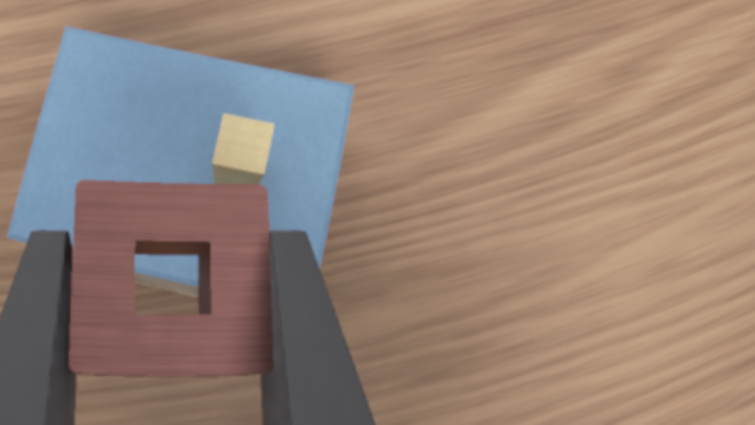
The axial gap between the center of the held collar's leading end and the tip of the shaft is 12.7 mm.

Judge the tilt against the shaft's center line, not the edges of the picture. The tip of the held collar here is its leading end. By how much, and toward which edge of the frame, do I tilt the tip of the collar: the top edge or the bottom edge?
9° toward the top edge
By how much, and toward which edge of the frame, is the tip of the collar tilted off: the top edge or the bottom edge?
9° toward the bottom edge
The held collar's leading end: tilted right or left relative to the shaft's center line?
left
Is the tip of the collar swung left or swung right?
It's swung left.
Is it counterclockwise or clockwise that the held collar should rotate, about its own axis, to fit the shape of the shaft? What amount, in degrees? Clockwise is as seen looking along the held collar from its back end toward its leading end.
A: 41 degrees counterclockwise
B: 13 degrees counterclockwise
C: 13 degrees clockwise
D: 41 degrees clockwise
C
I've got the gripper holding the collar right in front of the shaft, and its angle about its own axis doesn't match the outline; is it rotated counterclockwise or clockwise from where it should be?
It's rotated 13° counterclockwise from where it should be.
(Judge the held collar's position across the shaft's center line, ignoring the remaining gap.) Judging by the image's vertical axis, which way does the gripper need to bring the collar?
Up
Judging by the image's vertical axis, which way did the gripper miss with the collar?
Down
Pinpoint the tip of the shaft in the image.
[243, 143]
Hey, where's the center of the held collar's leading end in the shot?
[163, 288]
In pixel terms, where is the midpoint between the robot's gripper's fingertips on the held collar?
[168, 258]
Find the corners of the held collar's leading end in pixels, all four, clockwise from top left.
[75, 199], [250, 203], [255, 375], [69, 374]
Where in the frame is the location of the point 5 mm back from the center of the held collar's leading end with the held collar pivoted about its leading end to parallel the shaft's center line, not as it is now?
[160, 289]
